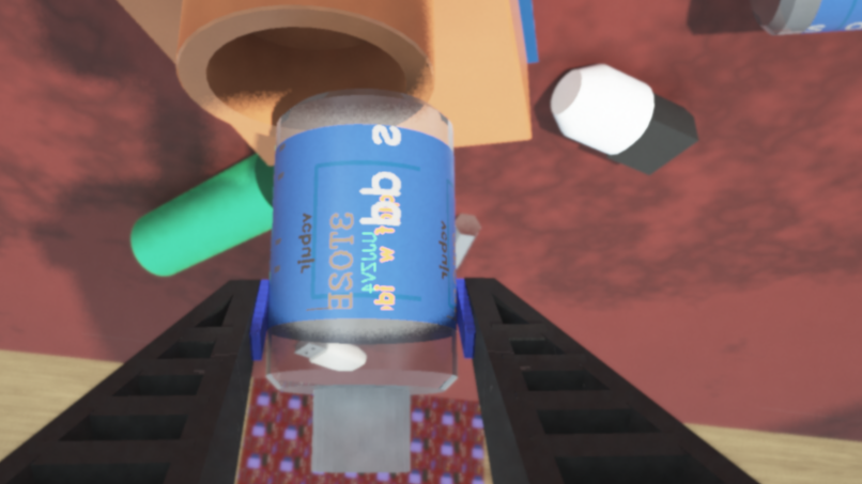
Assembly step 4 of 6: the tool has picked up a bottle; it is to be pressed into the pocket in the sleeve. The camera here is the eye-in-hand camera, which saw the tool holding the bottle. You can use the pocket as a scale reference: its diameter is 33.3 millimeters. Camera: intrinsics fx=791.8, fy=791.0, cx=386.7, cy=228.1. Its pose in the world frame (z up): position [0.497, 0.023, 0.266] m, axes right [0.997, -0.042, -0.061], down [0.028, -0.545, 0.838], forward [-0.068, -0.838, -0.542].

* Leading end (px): (365, 121)
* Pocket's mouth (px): (307, 84)
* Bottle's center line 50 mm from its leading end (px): (361, 422)
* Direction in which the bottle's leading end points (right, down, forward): [0.00, -0.96, 0.26]
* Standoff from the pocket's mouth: 5 mm
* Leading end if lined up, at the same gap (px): (306, 108)
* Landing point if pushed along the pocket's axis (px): (365, 97)
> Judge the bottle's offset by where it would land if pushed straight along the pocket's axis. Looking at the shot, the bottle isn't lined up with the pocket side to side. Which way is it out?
Right
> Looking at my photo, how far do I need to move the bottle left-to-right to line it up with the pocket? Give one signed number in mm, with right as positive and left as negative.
-10 mm
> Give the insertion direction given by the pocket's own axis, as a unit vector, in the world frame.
[-0.04, 0.22, -0.97]
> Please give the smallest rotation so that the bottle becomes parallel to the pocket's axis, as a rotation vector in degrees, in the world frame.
[-5, 0, 0]
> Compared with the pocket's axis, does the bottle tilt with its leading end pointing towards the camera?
Yes
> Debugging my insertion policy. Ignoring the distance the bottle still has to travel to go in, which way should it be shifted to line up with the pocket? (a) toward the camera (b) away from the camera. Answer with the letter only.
a
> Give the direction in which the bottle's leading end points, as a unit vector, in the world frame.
[-0.04, 0.30, -0.95]
